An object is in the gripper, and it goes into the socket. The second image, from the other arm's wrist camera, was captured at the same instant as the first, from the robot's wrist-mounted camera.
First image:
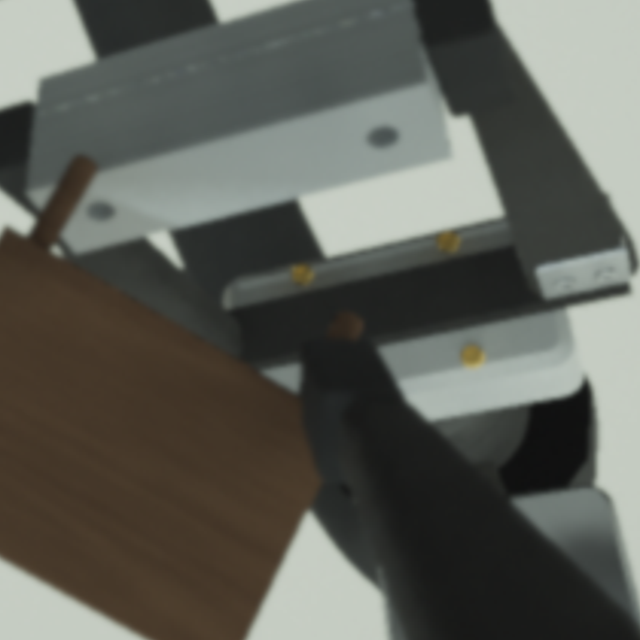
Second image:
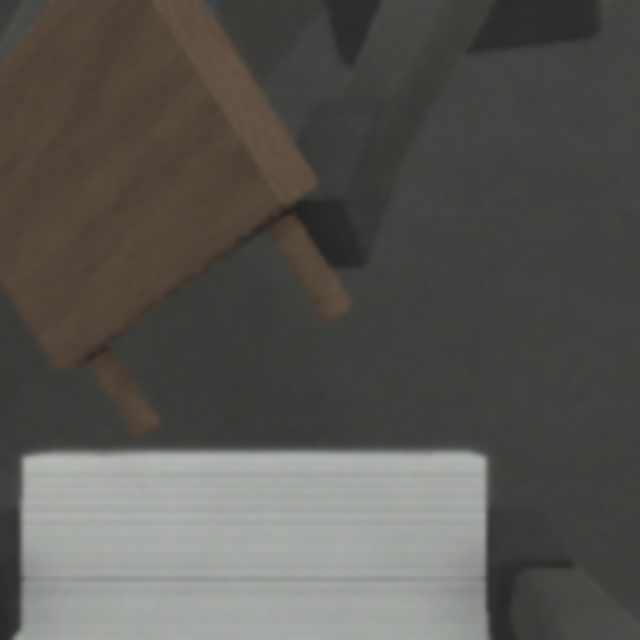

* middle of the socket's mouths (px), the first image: (235, 175)
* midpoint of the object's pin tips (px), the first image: (221, 239)
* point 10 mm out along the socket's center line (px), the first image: (238, 231)
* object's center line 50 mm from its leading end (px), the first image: (40, 573)
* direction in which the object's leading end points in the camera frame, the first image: [0.47, -0.83, 0.30]
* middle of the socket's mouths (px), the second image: (258, 454)
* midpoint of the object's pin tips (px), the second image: (236, 381)
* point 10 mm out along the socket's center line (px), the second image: (258, 380)
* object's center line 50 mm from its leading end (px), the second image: (28, 60)
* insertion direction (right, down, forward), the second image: [0.00, 1.00, -0.02]
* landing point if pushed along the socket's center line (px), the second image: (236, 455)
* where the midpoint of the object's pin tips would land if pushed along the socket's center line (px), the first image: (219, 184)

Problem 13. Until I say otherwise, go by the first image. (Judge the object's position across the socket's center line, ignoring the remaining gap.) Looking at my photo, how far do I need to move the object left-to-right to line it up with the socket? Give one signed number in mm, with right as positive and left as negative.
+2.3 mm

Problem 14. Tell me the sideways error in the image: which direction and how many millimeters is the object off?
Left, 2.3 mm

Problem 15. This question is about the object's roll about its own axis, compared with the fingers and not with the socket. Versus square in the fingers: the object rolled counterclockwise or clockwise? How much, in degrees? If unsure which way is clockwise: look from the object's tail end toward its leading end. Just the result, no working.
clockwise, 13.9 degrees

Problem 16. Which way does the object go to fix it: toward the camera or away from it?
Toward the camera, 1.8 mm.

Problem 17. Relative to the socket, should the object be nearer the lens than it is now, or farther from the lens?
Nearer

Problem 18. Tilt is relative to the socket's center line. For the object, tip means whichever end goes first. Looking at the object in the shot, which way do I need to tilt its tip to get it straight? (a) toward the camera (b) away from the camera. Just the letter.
b

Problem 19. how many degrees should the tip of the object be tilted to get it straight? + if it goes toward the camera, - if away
-17.3°

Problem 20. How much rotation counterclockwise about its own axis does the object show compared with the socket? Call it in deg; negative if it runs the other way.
-42.1

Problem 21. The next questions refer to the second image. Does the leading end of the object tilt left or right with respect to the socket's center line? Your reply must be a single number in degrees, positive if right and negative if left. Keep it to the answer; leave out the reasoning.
33.0
